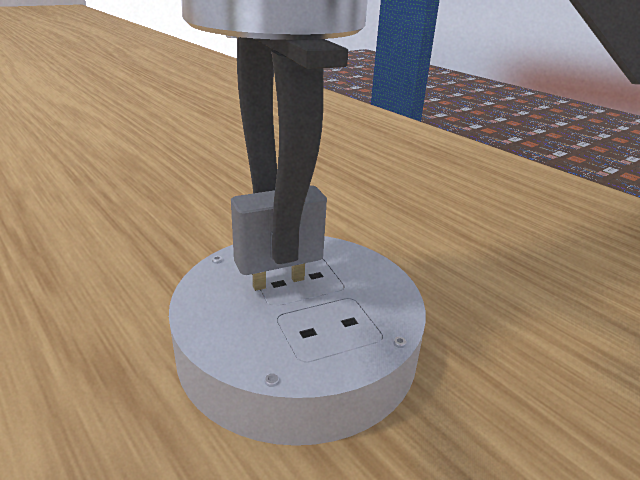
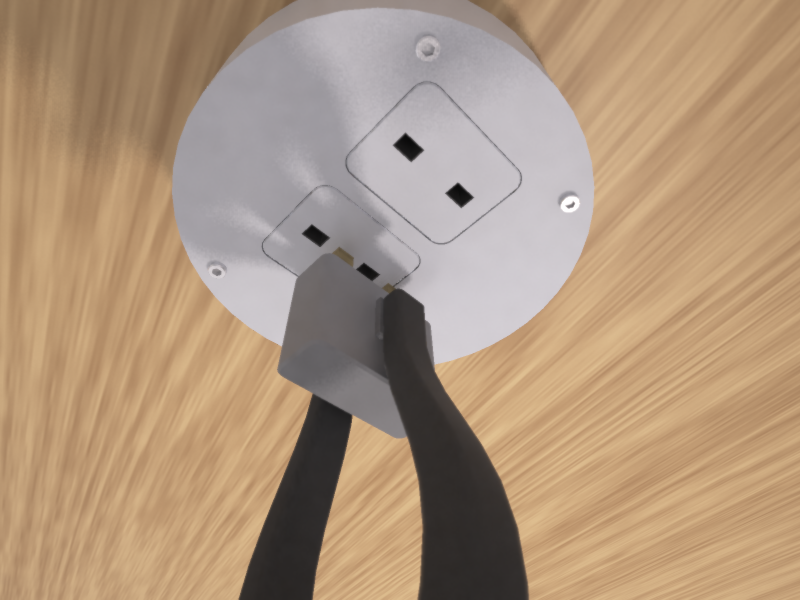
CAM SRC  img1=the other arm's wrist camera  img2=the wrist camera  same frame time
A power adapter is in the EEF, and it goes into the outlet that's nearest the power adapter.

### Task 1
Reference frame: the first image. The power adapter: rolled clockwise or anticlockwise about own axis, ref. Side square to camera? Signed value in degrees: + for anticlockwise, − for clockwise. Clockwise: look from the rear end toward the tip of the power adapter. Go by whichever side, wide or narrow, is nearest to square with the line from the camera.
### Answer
20
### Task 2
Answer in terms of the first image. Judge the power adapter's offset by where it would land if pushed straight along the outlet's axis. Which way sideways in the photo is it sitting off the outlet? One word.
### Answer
left
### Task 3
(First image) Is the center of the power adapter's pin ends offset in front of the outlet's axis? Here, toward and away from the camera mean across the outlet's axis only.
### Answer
Yes
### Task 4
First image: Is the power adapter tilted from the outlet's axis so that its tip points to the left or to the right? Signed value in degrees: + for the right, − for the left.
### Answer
0
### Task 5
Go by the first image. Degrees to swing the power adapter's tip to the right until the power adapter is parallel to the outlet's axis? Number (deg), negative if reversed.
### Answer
0
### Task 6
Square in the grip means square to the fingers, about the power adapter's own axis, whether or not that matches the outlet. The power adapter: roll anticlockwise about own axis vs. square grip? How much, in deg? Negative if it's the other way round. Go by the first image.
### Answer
0
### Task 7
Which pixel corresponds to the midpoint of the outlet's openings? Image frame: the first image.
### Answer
(297, 279)
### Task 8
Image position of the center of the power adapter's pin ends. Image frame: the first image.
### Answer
(278, 283)
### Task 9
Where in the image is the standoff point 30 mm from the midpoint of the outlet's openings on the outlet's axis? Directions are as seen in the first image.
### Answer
(298, 232)
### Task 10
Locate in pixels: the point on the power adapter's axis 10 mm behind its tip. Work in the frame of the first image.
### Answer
(279, 268)
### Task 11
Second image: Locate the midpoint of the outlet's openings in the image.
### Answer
(342, 255)
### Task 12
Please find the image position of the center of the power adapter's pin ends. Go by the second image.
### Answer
(367, 272)
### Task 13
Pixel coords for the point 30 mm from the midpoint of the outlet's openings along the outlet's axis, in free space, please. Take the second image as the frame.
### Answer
(335, 318)
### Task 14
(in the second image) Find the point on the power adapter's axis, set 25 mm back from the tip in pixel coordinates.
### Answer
(365, 324)
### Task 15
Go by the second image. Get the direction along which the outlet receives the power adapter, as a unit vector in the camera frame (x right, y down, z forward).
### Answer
[-0.01, -0.67, 0.74]
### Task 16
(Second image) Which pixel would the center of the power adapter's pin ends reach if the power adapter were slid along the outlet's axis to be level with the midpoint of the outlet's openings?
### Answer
(367, 272)
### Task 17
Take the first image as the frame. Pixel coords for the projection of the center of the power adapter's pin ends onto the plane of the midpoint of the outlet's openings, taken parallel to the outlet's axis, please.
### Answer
(278, 284)
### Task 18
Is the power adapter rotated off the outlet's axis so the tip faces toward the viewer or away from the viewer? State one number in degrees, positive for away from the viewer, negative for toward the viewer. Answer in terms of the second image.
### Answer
1
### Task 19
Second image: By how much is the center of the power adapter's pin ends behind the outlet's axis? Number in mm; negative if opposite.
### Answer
6
